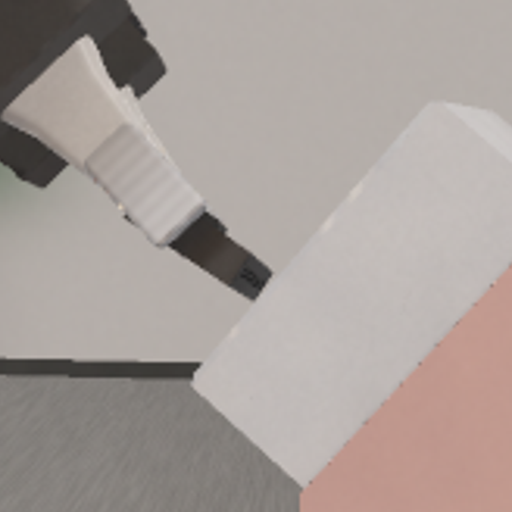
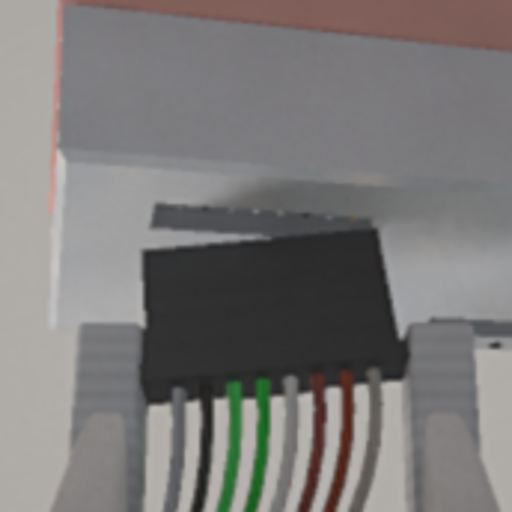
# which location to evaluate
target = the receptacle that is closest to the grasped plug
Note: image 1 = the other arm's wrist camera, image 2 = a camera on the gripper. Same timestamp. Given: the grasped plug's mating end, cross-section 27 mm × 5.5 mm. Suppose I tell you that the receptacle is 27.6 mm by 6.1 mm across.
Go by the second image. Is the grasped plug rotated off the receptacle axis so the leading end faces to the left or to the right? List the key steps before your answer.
Leading end at (260, 251)
10 mm back along its center line: (269, 324)
If it were straight, that would be at (263, 329)
The difference has a component of 5.7 px to the right
At about 9.0 px/mm, that's 5.7 / 9.0 = 0.6 mm
Its back end leans asin(0.6 / 10) = 3° that way, so its leading end points to the left
Answer: left

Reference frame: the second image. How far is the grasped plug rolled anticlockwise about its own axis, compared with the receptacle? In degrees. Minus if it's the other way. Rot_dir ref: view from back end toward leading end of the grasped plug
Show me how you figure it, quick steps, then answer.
Across its leading end, its midline runs from (143, 261) to (376, 240)
Matched to the receptacle, that would run from (143, 246) to (371, 254)
So it's rolled about 12° anticlockwise
Answer: 12

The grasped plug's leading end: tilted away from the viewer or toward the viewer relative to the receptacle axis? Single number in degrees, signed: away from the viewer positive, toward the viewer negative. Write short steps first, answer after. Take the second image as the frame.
If it were straight, the grasped plug would be seen about 62° from end-on
It's seen about 55° from end-on
Its back end leans 62 - 55 = 7° toward the viewer, so its leading end points away from the viewer
Answer: 7

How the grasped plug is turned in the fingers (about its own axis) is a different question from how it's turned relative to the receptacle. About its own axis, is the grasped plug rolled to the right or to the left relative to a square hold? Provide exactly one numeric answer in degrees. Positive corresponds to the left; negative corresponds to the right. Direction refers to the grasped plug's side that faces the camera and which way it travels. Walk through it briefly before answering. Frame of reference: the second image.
Across its leading end, its midline runs from (143, 261) to (376, 240)
Square in the fingers, that would run from (143, 261) to (375, 240)
So it's rolled about 1° to the left
Answer: 1
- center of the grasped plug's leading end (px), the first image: (253, 279)
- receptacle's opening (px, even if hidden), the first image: (280, 293)
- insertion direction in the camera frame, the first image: [0.74, 0.66, -0.13]
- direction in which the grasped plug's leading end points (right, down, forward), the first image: [0.81, 0.55, -0.20]
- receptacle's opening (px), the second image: (269, 223)
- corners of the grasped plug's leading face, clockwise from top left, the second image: (140, 248), (377, 225), (374, 253), (146, 275)
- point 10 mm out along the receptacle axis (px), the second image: (272, 300)
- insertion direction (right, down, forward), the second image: [-0.04, -0.92, 0.39]
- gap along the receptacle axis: 4.1 mm
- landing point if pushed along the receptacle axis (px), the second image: (258, 219)
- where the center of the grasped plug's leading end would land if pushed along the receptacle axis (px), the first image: (275, 299)

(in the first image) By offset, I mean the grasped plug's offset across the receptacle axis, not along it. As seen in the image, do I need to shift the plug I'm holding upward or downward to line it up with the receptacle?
upward

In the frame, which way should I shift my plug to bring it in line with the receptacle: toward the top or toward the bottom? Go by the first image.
top
